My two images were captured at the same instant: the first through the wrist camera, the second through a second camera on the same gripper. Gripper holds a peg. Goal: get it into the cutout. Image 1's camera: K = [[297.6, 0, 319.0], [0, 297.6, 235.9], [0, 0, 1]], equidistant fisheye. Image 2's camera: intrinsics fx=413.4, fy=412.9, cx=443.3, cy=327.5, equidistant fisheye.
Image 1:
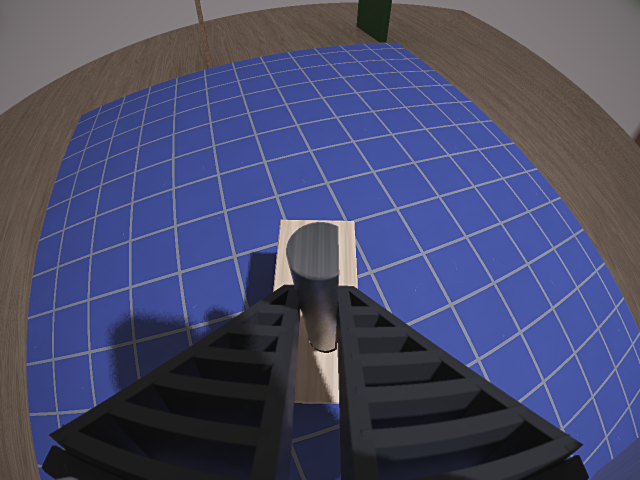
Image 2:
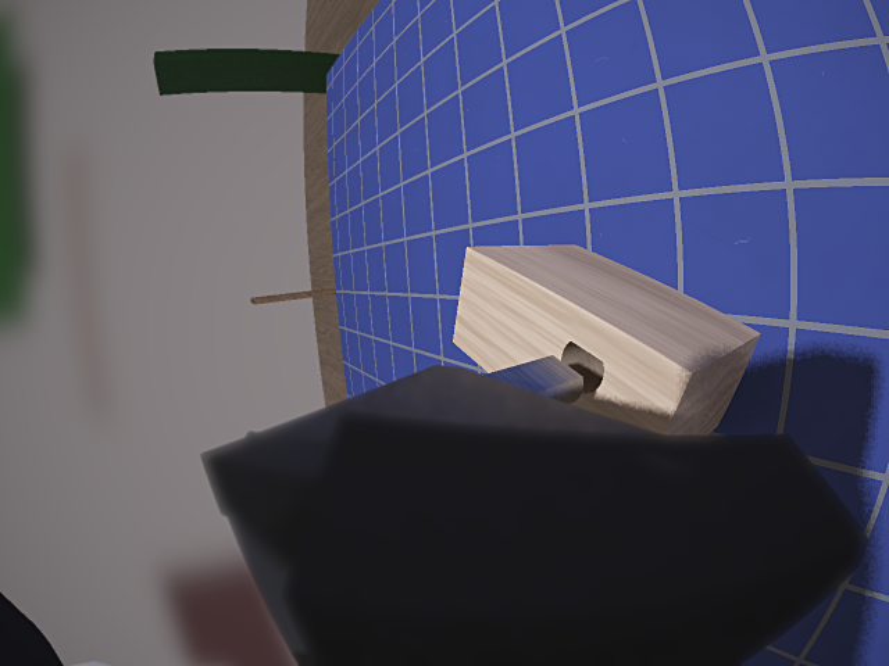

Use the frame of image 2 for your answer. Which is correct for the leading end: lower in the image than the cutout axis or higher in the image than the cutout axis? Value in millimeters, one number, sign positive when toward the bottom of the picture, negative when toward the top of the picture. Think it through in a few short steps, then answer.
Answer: Leading end at x=564, y=377, cutout at x=581, y=366
Gap along the axis ≈ 7.9 mm
Pushed straight in, it lands at x=585, y=370
Its miss has a component of 5.6 px toward the bottom of the picture
Scale that way ≈ 3.93 px/mm
Offset = 5.6 / 3.93 = 1.4 mm
Answer: +1.4
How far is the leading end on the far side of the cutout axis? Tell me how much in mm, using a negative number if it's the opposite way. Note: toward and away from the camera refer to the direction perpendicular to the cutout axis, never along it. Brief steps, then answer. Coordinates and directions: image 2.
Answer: Image 2: leading end at x=564, y=377, cutout at x=581, y=366
Image 1: leading end at x=325, y=334, cutout at x=325, y=335
Let g be the gap along the axis, d the offset away from image 2's camera, and s the offset downward in image 2
s ≈ 1.4 mm
In image 2 it looks 4.7 mm out along the axis: 0.67 g + 0.74 d - 0.01 s = 4.7
In image 1 it looks -0.3 mm across the axis (right is positive): -0.76 d - 0.64 s = -0.3
Solving: g = 7.9 mm, d = -0.8 mm
Answer: -0.8
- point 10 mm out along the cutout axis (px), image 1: x=326, y=329
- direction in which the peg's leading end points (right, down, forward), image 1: [0.03, 0.55, 0.83]
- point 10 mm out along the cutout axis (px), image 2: x=555, y=374
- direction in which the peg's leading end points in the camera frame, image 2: [0.86, -0.17, 0.48]
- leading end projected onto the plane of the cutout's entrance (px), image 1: x=324, y=339
